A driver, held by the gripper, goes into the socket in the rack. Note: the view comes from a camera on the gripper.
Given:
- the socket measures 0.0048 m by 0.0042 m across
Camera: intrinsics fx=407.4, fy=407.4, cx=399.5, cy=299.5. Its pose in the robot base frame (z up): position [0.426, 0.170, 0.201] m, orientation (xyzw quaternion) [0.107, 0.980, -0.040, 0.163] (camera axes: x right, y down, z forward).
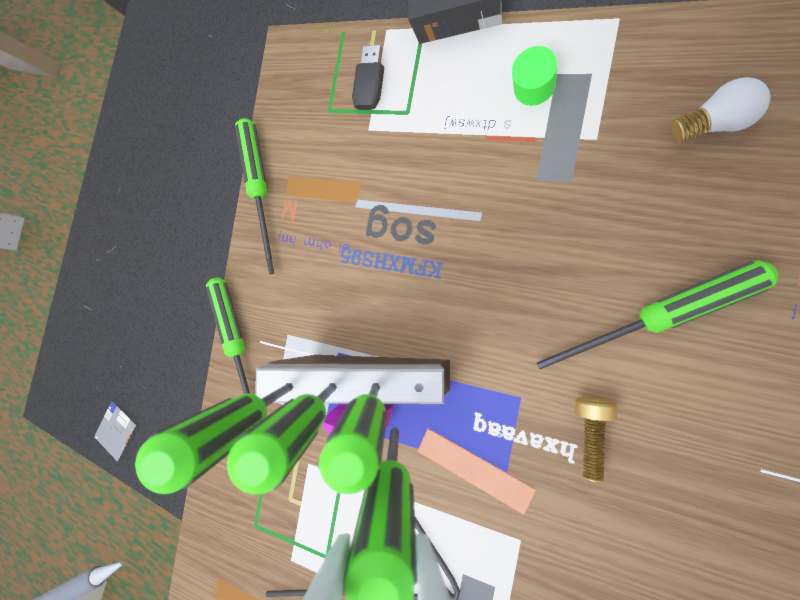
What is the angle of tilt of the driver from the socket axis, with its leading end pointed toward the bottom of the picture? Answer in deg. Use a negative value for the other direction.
0

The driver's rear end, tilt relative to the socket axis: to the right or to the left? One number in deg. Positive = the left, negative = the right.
1
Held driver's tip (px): (394, 431)
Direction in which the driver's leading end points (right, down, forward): [0.01, 0.05, 1.00]

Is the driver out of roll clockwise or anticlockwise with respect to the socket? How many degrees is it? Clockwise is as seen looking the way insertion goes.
Unclear from this view: probably between 7° clockwise and 22° anticlockwise. A closer look or another angle would help.

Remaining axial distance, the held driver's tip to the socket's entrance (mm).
Can't tell exactly from nearly end-on: about 0 to 19 mm. A look from the side would settle it.

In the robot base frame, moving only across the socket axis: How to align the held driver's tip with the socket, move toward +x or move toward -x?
-x

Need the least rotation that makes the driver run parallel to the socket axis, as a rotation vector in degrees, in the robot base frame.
[0, -1, 0]

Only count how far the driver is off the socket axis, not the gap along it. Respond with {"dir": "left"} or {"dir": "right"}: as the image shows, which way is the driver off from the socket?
{"dir": "left"}
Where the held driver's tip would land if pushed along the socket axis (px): (395, 426)
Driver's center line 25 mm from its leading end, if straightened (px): (394, 448)
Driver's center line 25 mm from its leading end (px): (393, 448)

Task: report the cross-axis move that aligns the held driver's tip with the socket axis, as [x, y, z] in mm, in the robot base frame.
[-14.4, -15.5, -3.7]

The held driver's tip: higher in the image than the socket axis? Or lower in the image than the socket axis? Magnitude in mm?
18.2 mm lower
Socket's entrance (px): (418, 387)
